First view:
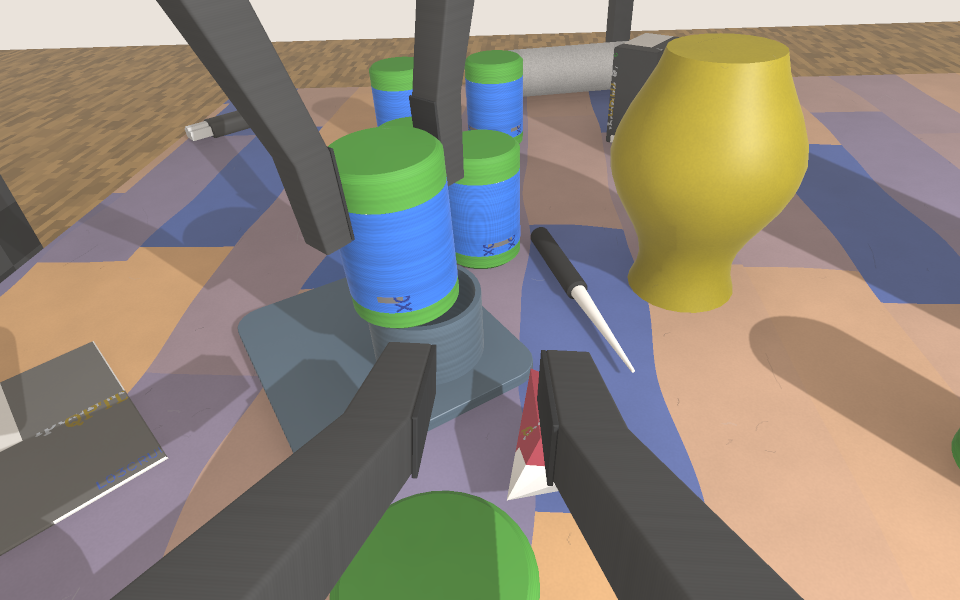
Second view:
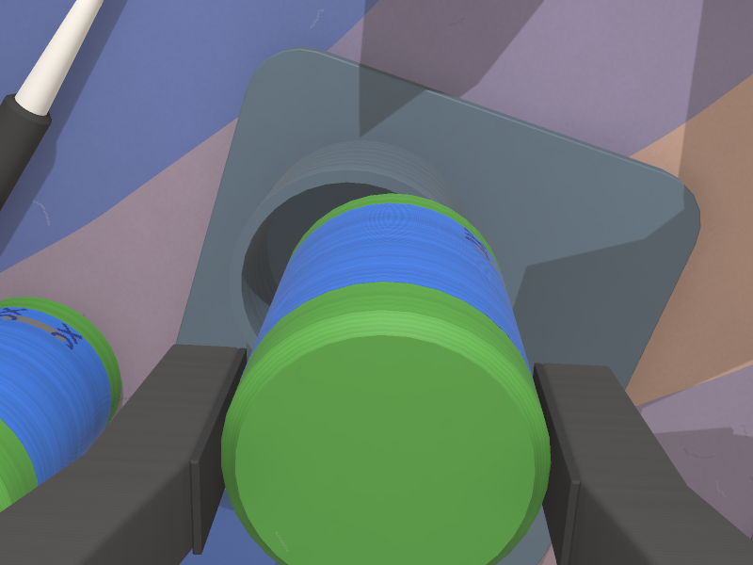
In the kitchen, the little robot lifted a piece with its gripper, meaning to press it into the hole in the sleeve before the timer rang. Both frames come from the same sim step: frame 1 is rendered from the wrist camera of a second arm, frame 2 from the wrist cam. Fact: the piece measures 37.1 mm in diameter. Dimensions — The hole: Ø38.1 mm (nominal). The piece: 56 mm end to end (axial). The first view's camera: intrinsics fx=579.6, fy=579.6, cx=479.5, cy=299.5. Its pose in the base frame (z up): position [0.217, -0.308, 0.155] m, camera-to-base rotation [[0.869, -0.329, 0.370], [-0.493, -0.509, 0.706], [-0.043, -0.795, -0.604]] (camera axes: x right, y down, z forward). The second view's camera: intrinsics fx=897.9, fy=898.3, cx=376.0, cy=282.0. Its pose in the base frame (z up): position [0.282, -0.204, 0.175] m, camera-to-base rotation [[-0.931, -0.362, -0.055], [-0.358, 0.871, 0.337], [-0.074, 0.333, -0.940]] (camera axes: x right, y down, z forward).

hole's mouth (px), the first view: (422, 292)
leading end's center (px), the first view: (407, 297)
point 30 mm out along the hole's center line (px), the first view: (413, 219)
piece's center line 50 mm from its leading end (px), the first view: (382, 166)
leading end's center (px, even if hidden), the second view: (392, 298)
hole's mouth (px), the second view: (350, 291)
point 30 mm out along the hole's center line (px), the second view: (329, 364)
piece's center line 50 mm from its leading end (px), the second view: (385, 448)
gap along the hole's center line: 2.5 mm
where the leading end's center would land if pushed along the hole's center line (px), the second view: (393, 292)
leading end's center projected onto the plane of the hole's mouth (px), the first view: (408, 302)

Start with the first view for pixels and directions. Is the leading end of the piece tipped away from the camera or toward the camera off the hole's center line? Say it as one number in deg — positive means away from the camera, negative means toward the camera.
2

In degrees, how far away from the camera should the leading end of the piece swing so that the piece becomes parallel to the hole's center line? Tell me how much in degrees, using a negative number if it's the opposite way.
-2

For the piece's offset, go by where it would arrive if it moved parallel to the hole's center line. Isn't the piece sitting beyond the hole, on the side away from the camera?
No

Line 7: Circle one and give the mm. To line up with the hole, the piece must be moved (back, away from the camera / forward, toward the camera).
Back, away from the camera, 4.7 mm

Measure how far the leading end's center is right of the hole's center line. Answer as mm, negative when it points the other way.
-5.7

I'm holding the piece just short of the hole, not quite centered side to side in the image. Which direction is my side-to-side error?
Leftward.

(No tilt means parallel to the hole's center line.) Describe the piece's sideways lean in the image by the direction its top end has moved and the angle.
Left, 2°

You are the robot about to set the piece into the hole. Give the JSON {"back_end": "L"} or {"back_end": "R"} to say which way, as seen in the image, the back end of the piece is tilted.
{"back_end": "L"}
